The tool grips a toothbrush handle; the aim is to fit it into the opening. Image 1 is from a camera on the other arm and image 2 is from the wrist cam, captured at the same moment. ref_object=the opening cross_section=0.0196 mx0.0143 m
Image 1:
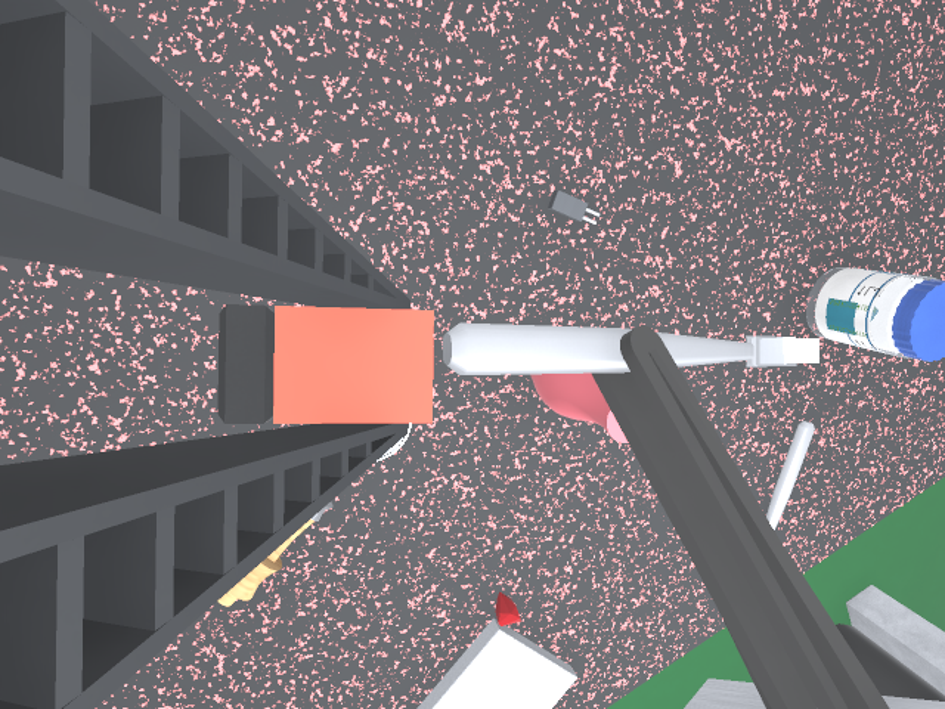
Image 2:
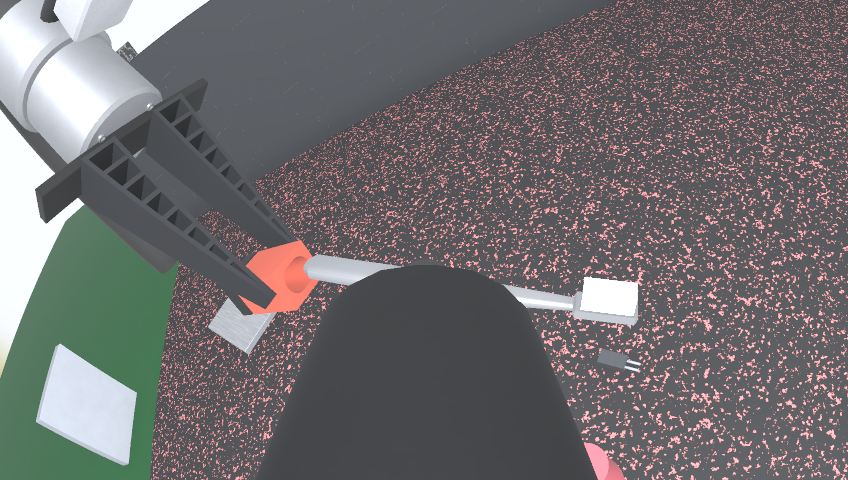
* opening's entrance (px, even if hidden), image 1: (429, 366)
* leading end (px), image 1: (447, 349)
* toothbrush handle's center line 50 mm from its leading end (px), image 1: (597, 350)
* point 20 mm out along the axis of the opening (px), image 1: (506, 367)
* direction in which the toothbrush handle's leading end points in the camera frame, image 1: [-0.86, 0.01, -0.51]
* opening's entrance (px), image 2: (298, 274)
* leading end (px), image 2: (308, 265)
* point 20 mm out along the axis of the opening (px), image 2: (327, 269)
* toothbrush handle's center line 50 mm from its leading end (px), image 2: (404, 280)
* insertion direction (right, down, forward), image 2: [-0.82, 0.17, 0.54]
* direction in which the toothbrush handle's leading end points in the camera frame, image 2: [-0.94, -0.11, 0.33]
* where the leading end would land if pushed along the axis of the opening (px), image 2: (302, 266)
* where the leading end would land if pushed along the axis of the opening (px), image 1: (430, 348)

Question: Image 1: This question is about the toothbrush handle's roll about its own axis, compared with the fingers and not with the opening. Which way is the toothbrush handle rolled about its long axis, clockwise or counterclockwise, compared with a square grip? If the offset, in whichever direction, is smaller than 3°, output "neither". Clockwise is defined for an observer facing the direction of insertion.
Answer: counterclockwise

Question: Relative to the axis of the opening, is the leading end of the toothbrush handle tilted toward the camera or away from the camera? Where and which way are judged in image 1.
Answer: toward

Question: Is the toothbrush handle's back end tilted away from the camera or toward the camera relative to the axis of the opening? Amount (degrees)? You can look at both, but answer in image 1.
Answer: away, 21°

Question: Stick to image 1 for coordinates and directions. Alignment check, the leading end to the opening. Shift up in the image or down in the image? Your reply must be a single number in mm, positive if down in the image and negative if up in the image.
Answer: 5

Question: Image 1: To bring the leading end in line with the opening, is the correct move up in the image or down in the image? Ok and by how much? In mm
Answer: down, 5 mm

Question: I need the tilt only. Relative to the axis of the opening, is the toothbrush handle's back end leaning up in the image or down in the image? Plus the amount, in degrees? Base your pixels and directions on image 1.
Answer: up, 1°

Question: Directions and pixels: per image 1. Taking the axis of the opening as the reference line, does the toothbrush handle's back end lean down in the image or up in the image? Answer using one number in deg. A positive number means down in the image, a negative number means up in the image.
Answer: -1
